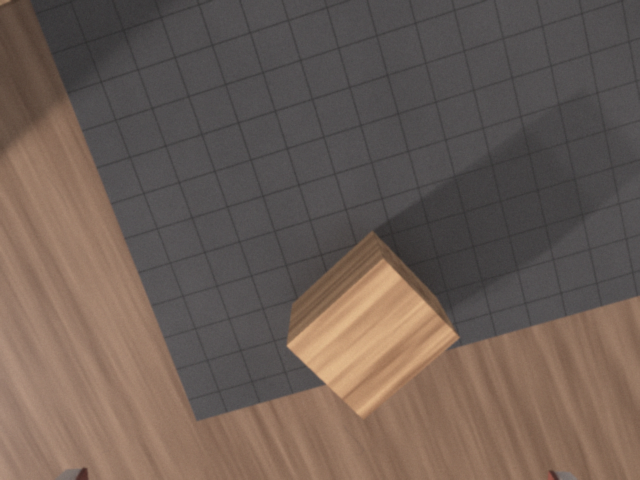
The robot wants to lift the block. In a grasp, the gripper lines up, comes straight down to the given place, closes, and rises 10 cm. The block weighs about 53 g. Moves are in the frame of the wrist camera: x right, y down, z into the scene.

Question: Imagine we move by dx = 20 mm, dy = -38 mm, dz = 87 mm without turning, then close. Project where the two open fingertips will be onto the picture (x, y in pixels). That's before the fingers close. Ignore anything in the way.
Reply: (229, 286) and (513, 287)

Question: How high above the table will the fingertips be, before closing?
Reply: 29 mm

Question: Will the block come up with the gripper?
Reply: No
